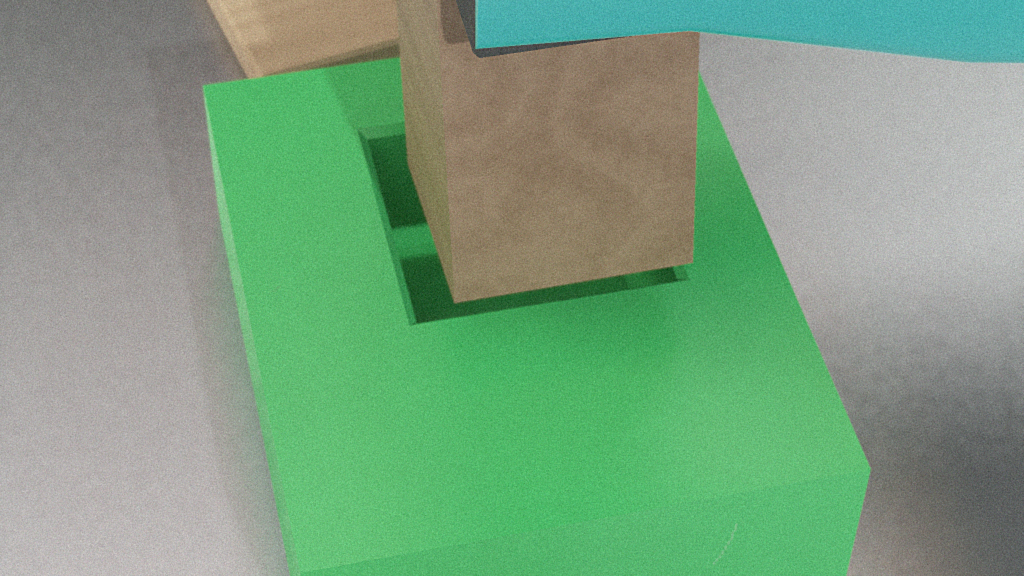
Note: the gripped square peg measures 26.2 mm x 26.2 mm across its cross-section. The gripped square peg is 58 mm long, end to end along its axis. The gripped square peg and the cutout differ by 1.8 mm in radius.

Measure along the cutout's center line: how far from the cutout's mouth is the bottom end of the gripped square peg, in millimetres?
5.4 mm
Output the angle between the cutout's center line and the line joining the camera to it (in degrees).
44
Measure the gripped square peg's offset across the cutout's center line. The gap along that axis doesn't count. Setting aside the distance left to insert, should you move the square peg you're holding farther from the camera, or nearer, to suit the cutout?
Farther
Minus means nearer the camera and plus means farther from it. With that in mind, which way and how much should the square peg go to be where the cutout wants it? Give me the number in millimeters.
+6.7 mm
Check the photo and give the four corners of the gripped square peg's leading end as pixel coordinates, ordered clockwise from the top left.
(407, 163), (627, 128), (692, 262), (454, 302)
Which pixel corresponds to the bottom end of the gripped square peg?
(545, 211)
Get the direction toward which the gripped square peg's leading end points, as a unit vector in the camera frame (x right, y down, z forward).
[0.03, 0.78, 0.63]
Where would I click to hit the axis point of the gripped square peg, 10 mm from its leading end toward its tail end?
(543, 137)
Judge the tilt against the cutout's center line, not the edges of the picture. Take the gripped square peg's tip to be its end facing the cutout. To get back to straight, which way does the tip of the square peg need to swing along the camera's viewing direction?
Away from the camera
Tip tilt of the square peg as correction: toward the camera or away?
As correction, the tip should be tilted 9° away from the camera.
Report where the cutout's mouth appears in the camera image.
(518, 201)
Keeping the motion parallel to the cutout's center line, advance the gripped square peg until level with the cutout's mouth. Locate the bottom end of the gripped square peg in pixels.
(544, 244)
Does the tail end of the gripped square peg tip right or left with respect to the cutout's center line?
Left
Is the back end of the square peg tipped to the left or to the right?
left
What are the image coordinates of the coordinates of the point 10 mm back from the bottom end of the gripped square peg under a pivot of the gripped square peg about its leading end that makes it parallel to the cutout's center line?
(548, 146)
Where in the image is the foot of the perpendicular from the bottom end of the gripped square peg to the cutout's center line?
(518, 168)
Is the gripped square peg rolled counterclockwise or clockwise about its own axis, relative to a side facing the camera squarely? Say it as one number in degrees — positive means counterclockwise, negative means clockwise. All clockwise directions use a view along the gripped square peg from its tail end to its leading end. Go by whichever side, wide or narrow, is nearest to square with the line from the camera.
13
